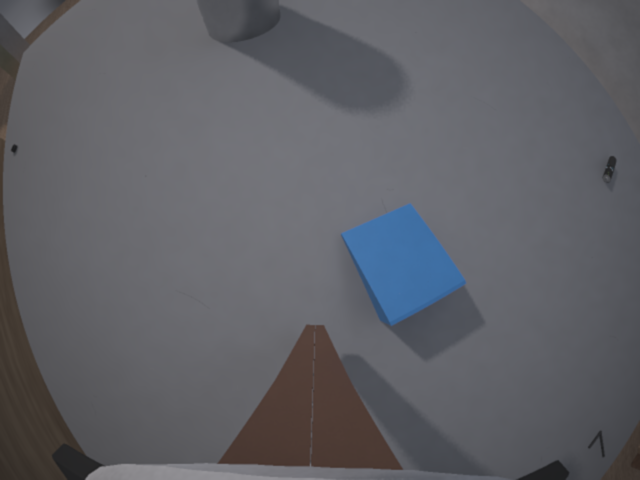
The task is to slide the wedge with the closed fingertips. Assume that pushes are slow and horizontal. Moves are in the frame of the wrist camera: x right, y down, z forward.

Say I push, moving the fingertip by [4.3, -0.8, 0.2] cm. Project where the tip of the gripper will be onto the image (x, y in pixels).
[399, 313]

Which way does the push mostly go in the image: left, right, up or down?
right

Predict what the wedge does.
It slides, and turns counterclockwise by about 15° (seen from above).

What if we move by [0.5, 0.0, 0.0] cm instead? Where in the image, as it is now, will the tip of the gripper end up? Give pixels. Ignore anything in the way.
[324, 333]
